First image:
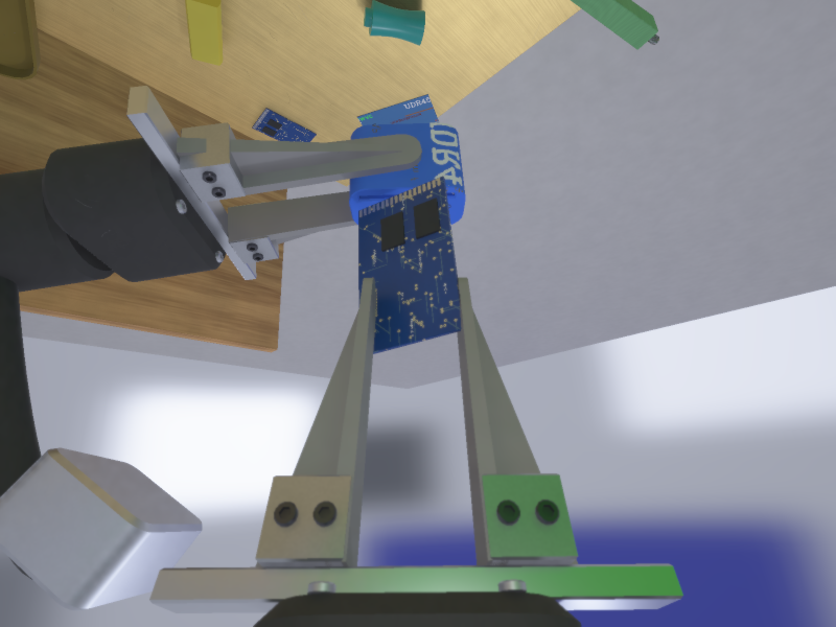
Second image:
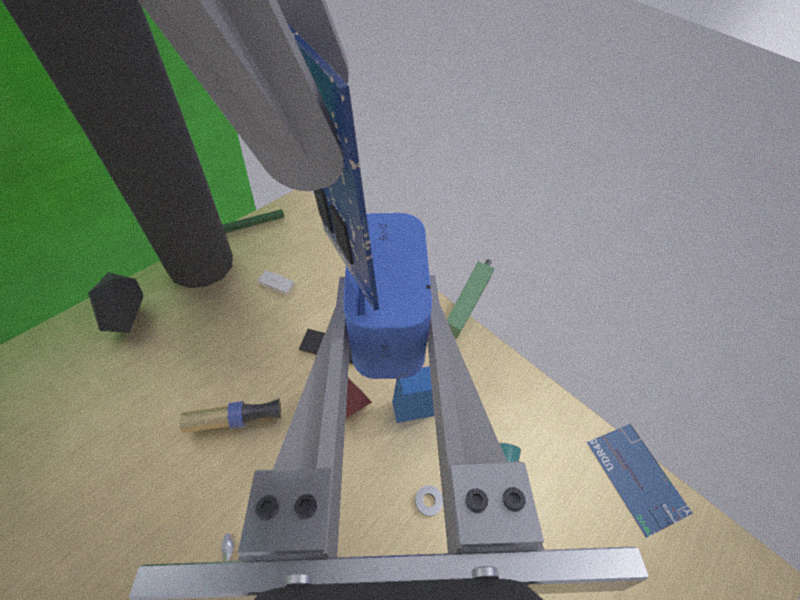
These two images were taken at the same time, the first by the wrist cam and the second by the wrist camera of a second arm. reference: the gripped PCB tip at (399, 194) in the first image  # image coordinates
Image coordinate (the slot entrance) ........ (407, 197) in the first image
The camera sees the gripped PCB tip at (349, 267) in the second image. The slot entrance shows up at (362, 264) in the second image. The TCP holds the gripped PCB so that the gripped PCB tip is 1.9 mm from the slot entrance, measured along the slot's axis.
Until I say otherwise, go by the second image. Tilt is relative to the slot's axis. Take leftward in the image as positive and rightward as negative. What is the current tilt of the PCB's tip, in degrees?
-3°
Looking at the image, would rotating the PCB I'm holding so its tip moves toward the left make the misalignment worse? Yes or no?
No
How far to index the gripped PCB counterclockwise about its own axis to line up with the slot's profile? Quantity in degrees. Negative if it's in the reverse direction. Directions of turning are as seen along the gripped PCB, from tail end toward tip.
-27
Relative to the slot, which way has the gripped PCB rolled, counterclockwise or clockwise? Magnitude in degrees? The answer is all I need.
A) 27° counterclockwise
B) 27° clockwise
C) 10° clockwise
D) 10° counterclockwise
A
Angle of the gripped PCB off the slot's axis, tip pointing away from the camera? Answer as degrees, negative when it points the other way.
-2
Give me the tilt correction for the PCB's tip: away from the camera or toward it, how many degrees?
Away from the camera, 2°
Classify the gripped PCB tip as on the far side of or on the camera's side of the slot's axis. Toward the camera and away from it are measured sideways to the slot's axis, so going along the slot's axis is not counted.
Camera's side
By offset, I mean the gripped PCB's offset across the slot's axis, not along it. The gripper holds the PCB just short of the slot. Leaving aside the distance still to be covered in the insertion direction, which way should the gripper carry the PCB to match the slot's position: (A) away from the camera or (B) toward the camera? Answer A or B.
A
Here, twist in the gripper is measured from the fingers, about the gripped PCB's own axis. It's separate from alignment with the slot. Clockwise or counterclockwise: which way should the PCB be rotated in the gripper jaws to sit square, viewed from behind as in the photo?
Clockwise
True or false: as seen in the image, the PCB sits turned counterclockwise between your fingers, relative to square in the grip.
True
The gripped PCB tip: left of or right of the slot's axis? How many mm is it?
Left, 4.0 mm
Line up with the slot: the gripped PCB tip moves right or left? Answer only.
Right
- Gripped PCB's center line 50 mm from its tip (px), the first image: (407, 308)
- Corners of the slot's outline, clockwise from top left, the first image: (359, 196), (454, 193), (454, 197), (359, 200)
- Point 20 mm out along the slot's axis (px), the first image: (409, 239)
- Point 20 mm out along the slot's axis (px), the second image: (358, 217)
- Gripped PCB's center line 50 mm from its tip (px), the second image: (317, 111)
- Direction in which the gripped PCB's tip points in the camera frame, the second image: [0.04, 0.60, 0.80]
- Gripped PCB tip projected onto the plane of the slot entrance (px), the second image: (350, 271)
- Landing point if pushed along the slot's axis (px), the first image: (399, 190)
